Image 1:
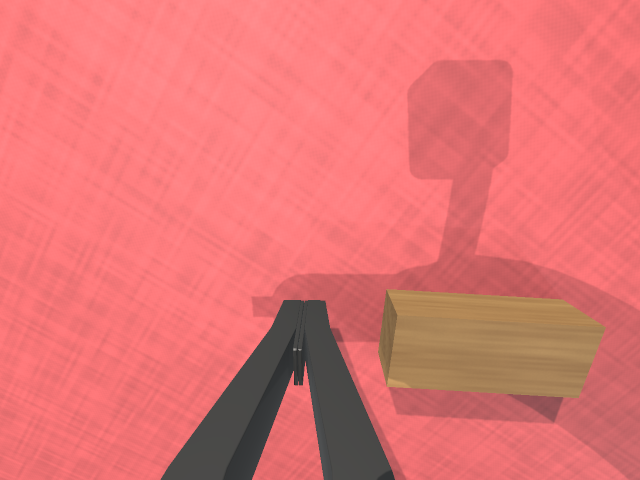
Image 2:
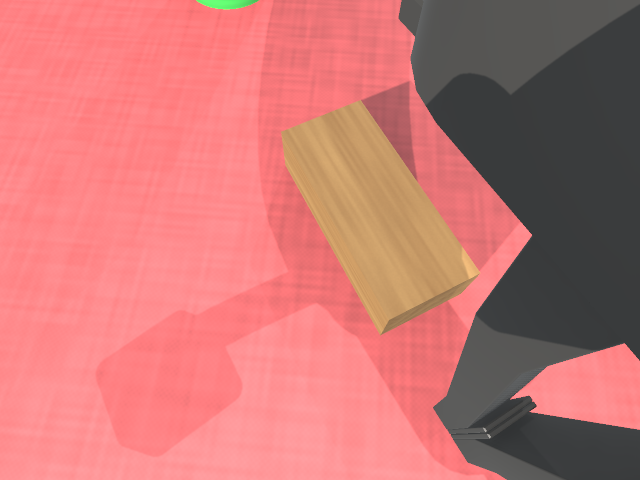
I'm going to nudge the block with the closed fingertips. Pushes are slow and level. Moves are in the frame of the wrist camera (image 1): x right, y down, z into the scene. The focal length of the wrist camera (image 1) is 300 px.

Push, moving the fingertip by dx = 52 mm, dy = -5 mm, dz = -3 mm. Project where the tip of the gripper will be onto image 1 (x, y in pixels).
(414, 306)

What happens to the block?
It slides, and turns clockwise by about 10° (seen from above).
